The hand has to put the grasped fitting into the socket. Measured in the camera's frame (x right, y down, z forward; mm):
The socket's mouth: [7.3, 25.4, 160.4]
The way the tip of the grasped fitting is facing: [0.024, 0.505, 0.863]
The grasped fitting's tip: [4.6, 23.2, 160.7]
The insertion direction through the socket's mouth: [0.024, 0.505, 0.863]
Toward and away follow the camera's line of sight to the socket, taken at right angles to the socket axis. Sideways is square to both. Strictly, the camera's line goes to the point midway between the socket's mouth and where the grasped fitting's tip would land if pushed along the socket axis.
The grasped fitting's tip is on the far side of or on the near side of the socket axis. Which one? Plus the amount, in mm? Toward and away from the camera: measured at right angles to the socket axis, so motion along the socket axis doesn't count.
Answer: 2.0 mm to the far side
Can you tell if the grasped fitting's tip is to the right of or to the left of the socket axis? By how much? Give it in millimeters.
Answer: 2.7 mm left
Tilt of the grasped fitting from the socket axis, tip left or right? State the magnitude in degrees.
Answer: 0 degrees
